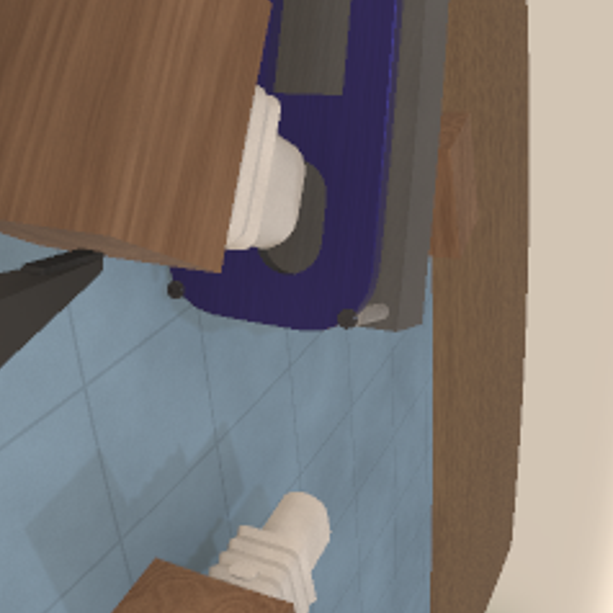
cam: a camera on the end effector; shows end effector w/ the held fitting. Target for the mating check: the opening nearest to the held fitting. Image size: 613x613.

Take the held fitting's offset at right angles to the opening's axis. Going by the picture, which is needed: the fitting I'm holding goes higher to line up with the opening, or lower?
lower
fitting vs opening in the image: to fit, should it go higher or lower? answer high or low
low
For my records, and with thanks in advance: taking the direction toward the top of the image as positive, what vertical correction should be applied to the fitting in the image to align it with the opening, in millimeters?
-5.5 mm
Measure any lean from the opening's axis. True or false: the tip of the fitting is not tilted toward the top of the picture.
True
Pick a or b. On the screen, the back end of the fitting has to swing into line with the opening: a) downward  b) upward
a
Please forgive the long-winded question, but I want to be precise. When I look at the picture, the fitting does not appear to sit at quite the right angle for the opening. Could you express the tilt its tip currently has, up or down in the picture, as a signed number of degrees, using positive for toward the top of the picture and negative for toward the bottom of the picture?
-11°
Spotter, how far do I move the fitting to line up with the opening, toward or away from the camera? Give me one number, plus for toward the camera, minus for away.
+2.0 mm
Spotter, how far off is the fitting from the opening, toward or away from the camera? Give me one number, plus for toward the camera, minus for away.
-2.0 mm
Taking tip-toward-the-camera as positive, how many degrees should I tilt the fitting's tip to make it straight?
-3 degrees
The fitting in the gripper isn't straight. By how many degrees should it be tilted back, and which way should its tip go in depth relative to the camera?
3°, tip away from the camera
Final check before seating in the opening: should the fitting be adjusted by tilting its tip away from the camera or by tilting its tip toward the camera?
It should be adjusted by tilting its tip 3° away from the camera.
